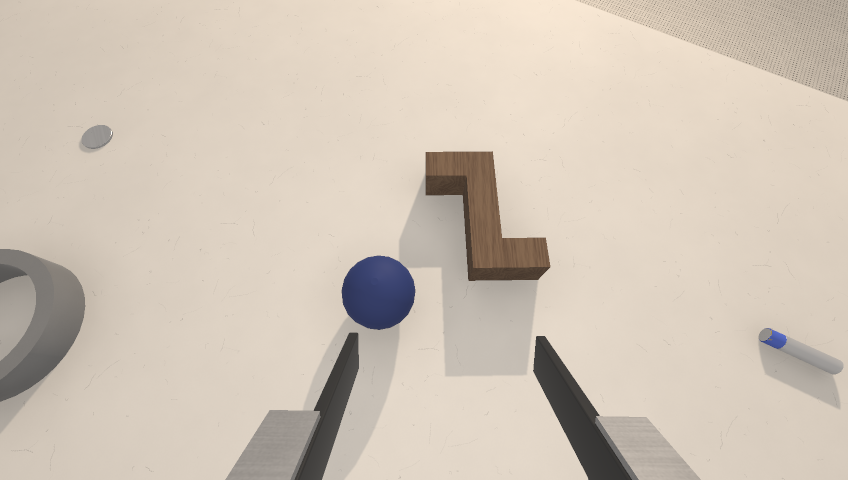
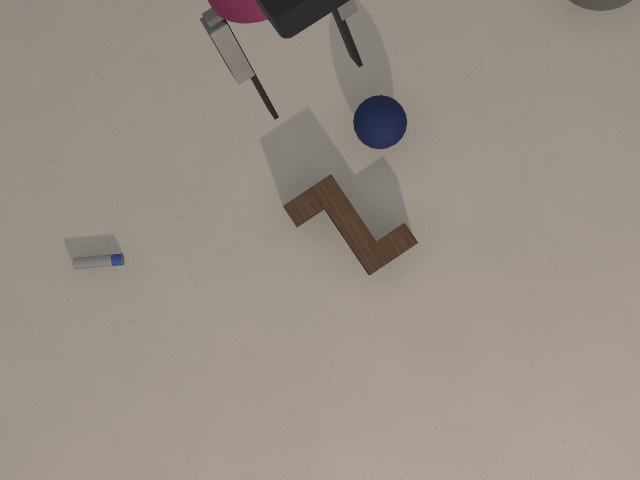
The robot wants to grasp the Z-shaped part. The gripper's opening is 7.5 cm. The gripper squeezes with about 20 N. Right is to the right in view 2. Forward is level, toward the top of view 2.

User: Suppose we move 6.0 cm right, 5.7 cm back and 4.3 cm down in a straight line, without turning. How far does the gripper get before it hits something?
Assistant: All the way
